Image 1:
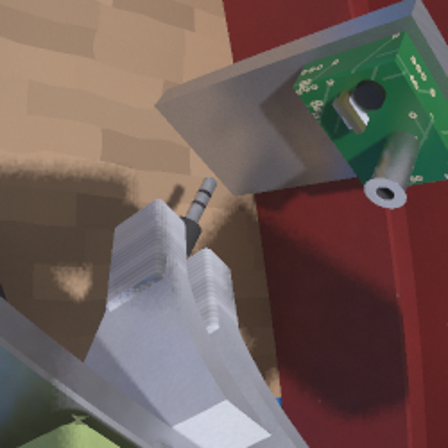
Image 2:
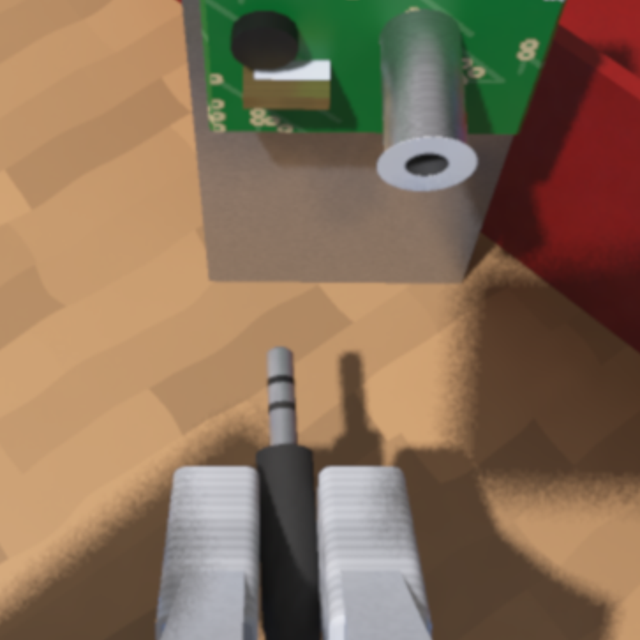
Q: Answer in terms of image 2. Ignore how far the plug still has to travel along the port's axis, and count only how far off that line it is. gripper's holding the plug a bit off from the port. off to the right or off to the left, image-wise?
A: to the left
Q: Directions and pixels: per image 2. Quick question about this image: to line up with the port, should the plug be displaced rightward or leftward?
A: It should be displaced rightward.
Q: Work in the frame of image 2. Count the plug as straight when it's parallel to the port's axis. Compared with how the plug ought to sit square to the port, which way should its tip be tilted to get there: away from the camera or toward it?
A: Toward it
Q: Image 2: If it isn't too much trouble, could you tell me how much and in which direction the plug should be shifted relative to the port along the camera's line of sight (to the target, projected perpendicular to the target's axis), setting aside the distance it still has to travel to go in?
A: 41.0 mm toward the camera
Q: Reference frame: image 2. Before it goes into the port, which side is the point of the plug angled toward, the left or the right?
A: It's angled toward the left.
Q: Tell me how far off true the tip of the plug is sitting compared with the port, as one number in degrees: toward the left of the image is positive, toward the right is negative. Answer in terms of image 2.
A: 2.9°
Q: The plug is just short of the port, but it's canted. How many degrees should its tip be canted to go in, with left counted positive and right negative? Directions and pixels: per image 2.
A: -2.9°
